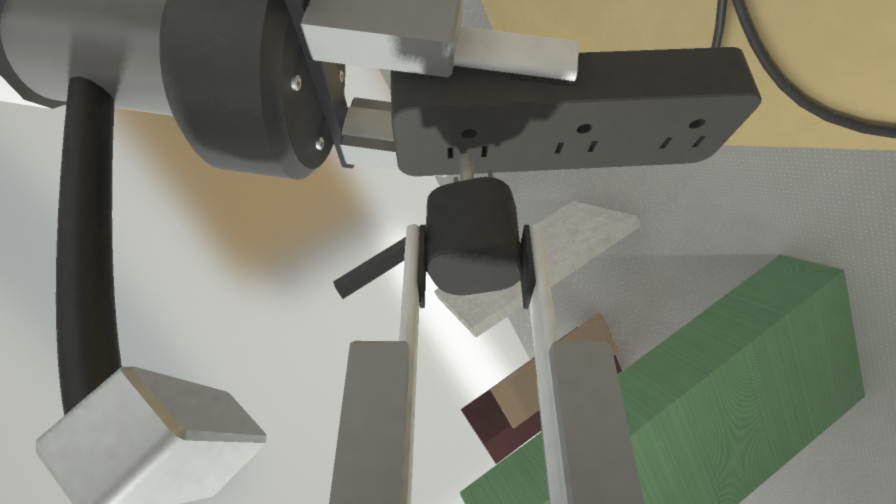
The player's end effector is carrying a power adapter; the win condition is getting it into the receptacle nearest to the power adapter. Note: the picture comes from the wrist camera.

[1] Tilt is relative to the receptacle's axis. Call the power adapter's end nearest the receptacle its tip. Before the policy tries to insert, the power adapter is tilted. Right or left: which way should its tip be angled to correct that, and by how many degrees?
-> Left, 3 degrees

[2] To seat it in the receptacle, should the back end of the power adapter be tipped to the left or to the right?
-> right

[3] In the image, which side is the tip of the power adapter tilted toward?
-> Right

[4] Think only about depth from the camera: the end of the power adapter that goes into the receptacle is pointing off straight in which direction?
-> Away from the camera

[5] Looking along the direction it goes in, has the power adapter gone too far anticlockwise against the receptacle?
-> Yes

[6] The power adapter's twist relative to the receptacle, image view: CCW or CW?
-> CCW

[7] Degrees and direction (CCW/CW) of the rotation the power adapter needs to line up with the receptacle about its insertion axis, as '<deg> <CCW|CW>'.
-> 18 CW
